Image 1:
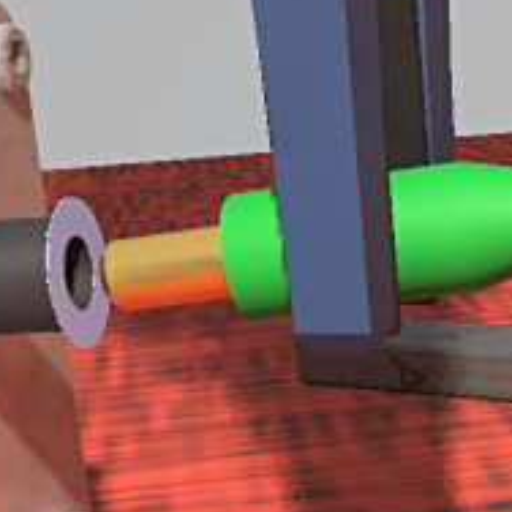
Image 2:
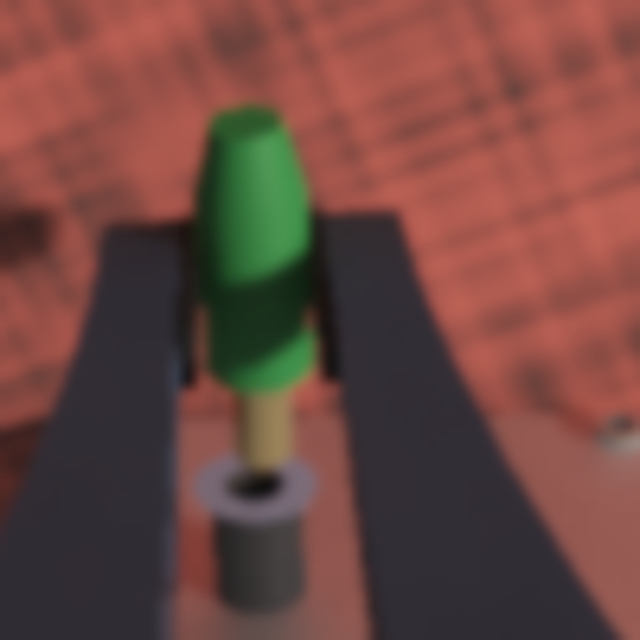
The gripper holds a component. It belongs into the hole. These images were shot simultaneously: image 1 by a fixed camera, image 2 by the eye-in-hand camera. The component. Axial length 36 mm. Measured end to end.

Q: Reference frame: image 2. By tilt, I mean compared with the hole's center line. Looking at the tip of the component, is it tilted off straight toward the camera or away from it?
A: Away
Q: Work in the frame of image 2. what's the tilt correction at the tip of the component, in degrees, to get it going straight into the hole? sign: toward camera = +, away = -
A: +4.9°
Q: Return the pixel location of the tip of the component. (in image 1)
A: [110, 277]
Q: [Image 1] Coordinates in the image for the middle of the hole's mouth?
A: [78, 273]
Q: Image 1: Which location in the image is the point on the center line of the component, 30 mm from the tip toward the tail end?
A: [482, 224]
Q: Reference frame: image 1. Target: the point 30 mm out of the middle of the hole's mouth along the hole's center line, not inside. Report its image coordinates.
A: [454, 254]
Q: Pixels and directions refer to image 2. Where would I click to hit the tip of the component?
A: [263, 457]
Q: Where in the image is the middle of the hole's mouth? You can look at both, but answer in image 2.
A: [255, 485]
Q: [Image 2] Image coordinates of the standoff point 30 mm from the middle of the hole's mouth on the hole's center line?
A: [238, 201]
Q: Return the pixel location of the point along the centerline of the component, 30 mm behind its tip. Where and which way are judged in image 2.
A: [248, 184]
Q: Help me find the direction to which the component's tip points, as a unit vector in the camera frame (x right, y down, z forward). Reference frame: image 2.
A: [0.10, 0.85, 0.53]
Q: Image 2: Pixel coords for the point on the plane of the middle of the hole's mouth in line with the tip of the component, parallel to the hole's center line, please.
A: [265, 483]
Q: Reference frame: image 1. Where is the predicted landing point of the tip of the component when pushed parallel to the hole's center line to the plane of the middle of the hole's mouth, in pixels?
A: [74, 279]
